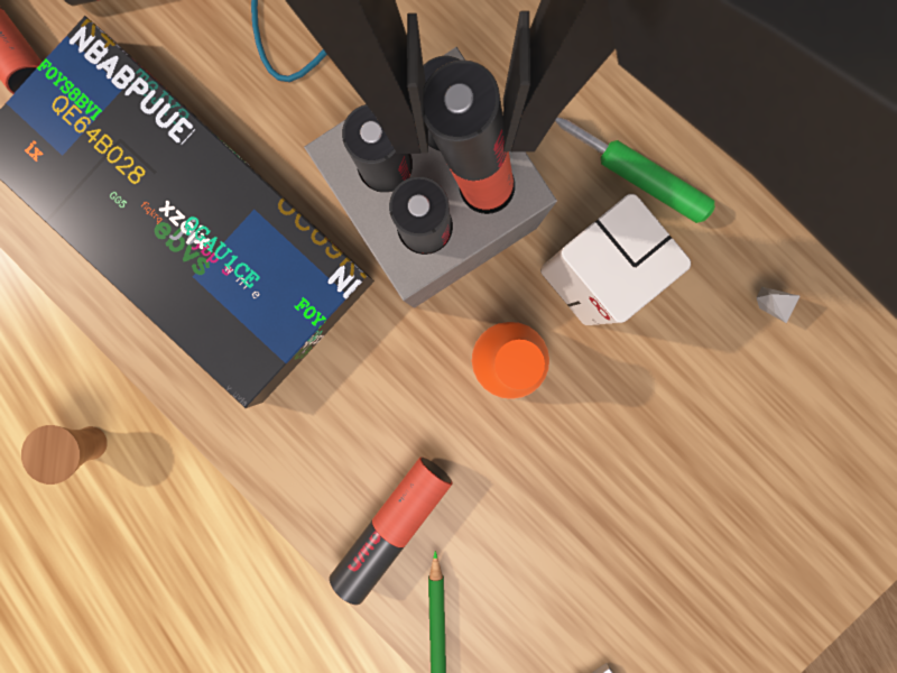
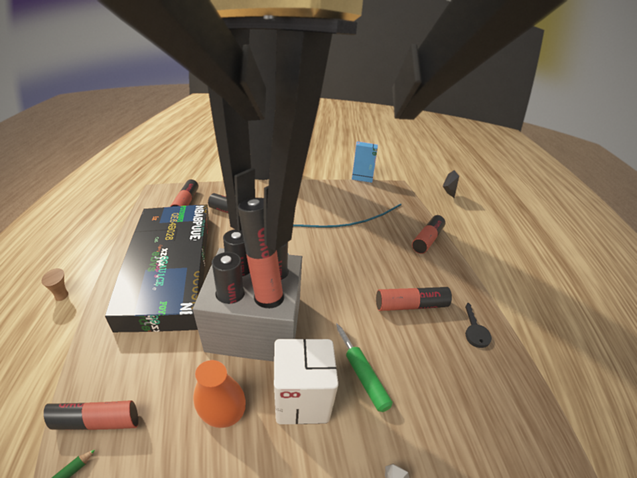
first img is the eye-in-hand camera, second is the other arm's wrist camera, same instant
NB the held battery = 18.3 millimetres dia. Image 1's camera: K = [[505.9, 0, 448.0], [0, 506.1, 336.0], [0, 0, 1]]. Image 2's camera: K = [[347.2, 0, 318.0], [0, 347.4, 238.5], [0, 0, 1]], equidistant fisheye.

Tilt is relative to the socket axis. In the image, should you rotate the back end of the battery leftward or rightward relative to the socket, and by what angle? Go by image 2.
Rightward, 7°

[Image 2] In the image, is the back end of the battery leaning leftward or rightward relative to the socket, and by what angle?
Leftward, 7°

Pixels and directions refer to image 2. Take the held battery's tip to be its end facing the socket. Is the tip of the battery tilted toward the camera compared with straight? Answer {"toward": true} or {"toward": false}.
{"toward": true}

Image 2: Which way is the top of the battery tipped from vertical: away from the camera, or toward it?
away

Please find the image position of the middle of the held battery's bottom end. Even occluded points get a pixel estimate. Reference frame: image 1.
[487, 183]

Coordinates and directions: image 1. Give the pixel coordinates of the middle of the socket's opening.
[487, 185]

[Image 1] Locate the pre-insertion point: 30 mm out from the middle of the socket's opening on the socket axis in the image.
[493, 155]

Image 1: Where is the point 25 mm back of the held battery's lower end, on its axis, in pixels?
[479, 159]

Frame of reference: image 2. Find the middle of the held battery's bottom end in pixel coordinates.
[268, 294]

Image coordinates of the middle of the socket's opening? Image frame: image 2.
[269, 297]

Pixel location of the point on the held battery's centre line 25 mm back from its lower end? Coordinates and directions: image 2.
[263, 263]

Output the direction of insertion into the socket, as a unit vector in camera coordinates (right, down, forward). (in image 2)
[-0.08, 0.81, 0.57]

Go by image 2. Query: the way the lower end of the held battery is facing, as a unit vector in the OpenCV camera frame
[0.06, 0.86, 0.51]

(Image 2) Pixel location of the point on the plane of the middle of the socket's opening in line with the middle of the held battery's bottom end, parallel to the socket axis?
[269, 297]

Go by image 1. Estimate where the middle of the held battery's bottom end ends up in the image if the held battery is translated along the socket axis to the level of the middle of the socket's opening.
[486, 185]
